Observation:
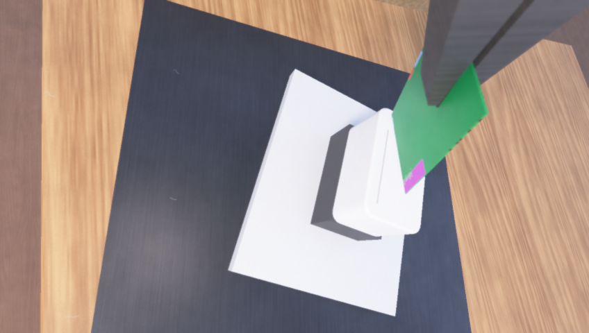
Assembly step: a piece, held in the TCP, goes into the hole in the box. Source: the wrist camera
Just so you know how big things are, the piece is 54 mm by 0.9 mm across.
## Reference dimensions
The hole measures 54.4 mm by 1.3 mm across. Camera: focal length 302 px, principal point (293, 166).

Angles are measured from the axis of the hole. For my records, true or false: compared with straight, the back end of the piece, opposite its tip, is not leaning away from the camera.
True
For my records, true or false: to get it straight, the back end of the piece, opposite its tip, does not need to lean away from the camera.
False
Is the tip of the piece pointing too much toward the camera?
No
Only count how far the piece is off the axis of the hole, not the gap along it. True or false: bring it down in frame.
True
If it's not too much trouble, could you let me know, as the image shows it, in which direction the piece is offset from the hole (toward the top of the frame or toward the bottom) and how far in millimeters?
Toward the top of the frame, 3.5 mm
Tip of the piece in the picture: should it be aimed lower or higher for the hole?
higher
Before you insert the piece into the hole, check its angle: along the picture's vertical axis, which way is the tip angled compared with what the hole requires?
Down
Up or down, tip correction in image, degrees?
Up 16.6°
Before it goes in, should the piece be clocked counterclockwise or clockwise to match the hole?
clockwise
